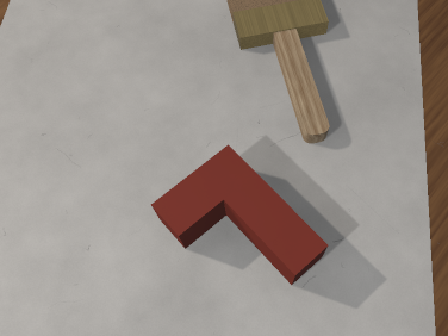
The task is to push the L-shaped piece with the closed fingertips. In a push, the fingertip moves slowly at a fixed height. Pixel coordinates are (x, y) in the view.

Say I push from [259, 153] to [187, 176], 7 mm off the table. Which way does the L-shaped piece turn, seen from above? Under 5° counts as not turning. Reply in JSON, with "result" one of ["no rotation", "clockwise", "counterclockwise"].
{"result": "counterclockwise"}
